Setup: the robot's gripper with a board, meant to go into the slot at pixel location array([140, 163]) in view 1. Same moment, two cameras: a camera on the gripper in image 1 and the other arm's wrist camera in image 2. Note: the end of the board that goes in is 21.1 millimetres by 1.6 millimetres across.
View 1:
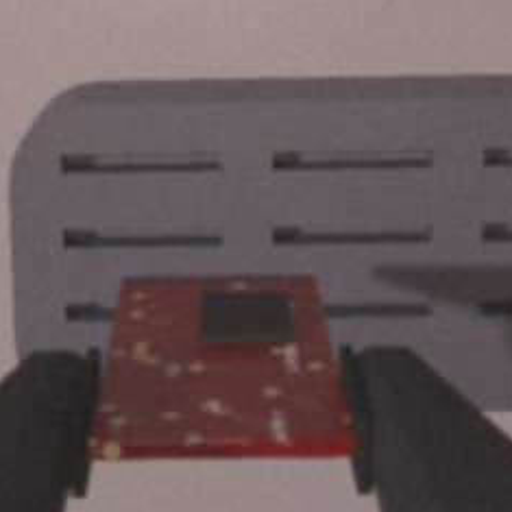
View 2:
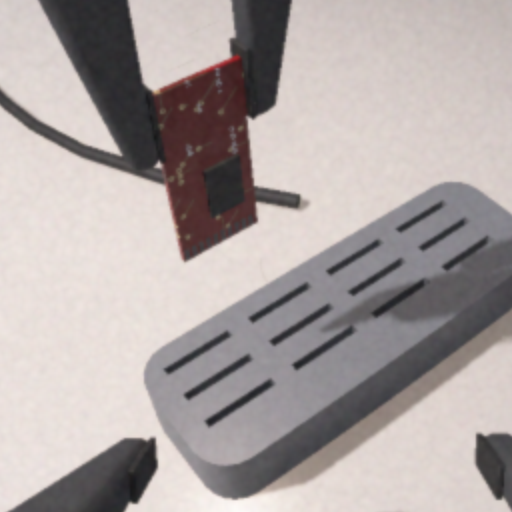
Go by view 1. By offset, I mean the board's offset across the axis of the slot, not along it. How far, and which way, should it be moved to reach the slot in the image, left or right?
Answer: 10.6 mm left
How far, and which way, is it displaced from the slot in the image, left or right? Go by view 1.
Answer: 10.6 mm right
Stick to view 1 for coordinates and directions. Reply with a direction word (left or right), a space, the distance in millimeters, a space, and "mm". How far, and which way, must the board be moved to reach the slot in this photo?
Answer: left 10.6 mm
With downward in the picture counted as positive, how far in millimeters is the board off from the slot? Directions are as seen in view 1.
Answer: +4.5 mm
